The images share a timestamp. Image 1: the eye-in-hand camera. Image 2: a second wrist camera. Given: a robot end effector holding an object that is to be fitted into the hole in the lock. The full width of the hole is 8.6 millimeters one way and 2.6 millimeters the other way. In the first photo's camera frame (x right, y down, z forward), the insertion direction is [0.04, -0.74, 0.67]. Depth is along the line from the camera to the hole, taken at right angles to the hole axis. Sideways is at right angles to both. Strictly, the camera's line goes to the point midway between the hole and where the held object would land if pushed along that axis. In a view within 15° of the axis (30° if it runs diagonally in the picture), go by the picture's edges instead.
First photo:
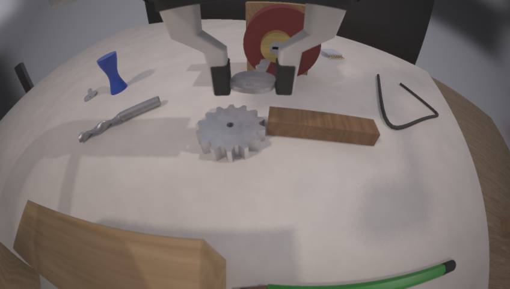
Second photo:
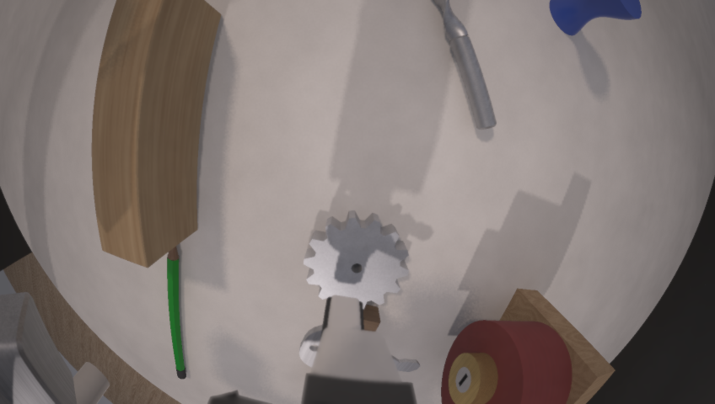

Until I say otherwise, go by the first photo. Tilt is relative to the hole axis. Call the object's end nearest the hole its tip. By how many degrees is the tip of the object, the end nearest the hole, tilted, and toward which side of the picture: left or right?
10° to the right

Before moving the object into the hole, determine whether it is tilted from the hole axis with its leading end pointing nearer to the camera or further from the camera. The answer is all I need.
Further

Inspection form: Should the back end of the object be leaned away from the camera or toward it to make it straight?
The back end should be leaned 5° away from the camera.
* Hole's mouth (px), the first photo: (277, 48)
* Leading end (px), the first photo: (265, 60)
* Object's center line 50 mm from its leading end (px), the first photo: (248, 88)
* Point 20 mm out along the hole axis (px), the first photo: (278, 55)
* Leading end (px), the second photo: (418, 366)
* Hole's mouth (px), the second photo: (463, 379)
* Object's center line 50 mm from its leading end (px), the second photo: (308, 343)
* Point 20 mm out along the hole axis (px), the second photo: (428, 380)
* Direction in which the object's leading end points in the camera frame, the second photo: [0.90, 0.38, 0.21]
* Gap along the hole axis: 29.2 mm
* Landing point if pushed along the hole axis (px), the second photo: (472, 366)
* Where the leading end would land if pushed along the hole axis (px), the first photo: (265, 48)

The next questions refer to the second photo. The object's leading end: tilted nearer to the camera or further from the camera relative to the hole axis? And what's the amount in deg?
Further, 10°

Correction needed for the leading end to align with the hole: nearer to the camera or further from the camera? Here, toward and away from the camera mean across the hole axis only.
Further

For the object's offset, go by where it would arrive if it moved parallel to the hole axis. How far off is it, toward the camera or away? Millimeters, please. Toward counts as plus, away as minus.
+7.4 mm

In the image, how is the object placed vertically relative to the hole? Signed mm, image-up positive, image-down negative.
+7.0 mm
